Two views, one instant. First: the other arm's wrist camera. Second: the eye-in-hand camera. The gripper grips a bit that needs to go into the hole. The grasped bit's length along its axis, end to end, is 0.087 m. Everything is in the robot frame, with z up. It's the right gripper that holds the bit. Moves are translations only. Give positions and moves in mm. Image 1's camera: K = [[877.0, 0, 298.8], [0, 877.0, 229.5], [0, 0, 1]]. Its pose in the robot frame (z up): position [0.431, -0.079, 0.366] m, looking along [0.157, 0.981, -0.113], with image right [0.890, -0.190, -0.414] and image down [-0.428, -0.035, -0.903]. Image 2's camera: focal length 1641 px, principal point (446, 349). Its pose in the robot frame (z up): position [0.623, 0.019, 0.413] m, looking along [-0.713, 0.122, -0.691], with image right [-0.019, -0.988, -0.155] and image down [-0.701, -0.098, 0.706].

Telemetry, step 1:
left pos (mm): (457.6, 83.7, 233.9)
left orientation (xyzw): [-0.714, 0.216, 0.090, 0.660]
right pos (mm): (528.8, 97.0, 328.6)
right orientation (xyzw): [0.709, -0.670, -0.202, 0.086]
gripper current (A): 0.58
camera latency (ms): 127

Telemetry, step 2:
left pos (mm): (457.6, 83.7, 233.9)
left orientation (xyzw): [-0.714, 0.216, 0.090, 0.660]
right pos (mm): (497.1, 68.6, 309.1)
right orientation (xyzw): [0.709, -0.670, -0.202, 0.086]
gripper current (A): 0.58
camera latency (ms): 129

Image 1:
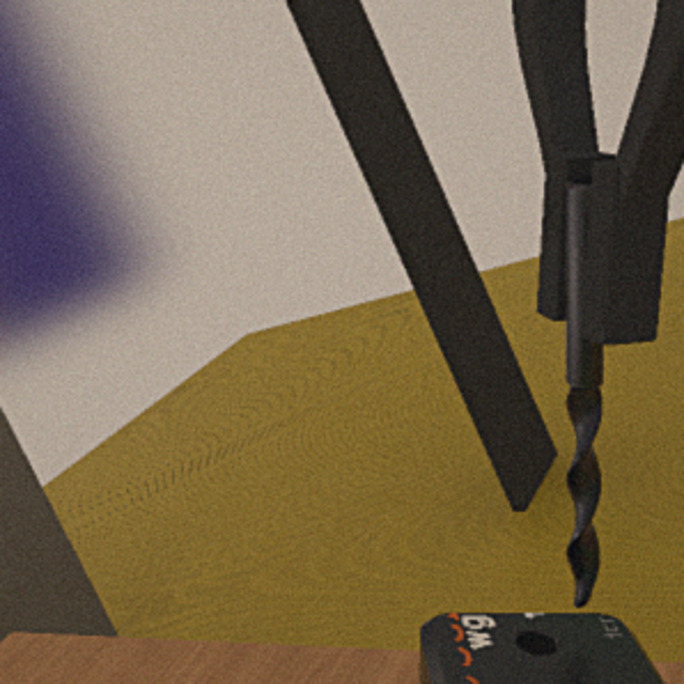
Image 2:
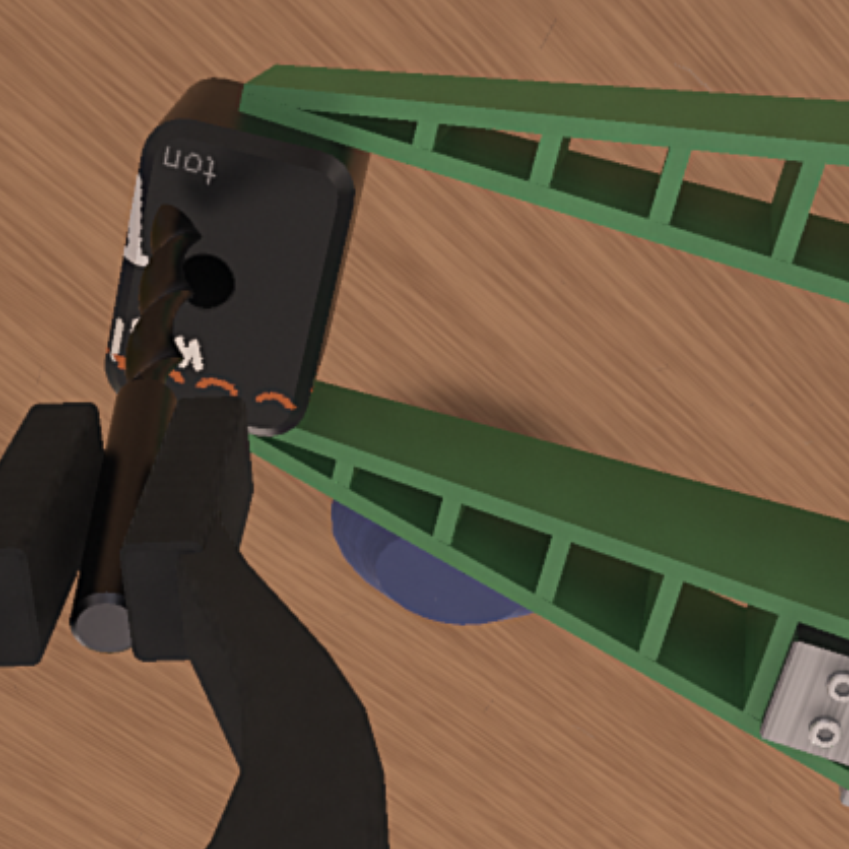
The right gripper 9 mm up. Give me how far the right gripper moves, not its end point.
(0.0, 0.0, 9.0)
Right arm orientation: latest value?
[0.709, -0.670, -0.202, 0.086]
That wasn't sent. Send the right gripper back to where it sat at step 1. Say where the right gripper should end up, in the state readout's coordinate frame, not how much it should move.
(528.8, 97.0, 328.6)
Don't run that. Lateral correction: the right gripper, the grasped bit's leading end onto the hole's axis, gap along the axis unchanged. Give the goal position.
(487.0, 66.4, 313.3)
